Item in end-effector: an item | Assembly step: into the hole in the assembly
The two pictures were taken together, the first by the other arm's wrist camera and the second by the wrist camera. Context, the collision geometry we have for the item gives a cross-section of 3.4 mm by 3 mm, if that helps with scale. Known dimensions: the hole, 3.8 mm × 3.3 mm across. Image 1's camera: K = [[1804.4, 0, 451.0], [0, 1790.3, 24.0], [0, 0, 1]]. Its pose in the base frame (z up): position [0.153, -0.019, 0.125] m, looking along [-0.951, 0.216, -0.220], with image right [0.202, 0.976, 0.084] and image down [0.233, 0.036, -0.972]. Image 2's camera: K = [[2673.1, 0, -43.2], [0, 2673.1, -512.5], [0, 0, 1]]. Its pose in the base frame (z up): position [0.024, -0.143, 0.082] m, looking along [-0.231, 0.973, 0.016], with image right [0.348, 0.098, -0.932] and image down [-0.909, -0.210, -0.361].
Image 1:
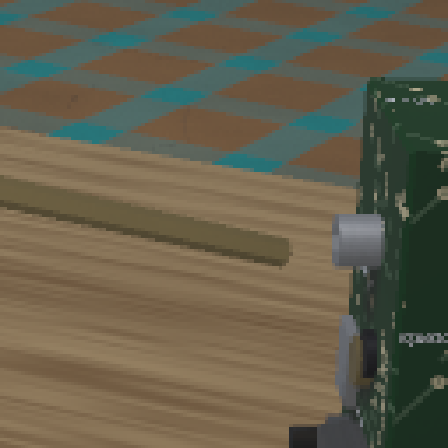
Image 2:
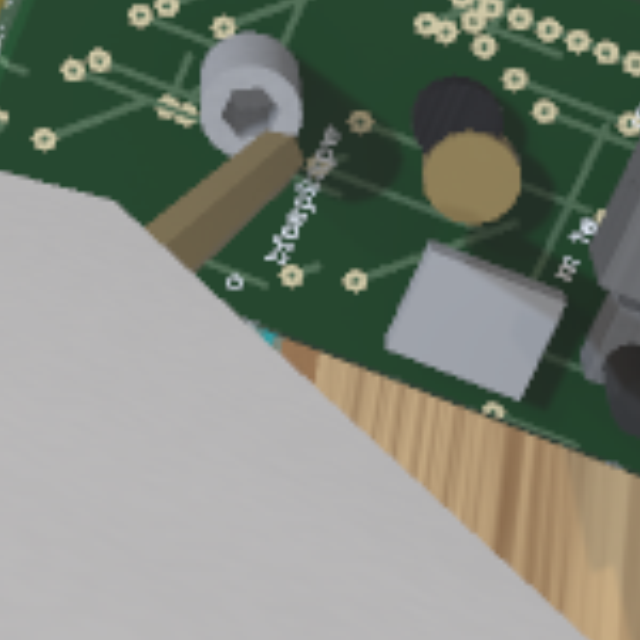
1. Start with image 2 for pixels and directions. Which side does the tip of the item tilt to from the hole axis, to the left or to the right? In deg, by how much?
right, 10°

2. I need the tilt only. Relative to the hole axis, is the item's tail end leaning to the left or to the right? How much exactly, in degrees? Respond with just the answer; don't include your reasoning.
left, 10°

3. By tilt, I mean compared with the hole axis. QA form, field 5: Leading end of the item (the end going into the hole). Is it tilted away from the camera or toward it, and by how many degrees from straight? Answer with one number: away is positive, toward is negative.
18°

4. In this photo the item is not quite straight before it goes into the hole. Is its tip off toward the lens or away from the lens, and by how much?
Away from the lens, 18°

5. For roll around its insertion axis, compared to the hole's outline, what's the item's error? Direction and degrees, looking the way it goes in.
Clockwise 13°

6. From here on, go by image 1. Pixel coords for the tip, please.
(286, 253)

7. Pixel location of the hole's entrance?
(335, 240)

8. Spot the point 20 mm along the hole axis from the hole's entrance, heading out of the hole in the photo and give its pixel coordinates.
(162, 238)

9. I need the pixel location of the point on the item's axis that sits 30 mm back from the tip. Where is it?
(39, 199)

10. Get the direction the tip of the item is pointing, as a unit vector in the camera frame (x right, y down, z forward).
[0.85, 0.25, 0.46]

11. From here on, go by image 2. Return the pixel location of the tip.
(277, 156)

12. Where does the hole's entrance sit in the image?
(250, 113)

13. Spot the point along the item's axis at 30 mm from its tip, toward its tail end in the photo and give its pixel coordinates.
(179, 242)

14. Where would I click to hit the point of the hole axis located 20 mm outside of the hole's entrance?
(253, 270)

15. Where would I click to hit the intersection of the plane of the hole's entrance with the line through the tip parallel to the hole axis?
(275, 115)

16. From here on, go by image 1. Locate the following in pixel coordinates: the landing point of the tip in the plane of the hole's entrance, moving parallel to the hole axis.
(335, 253)
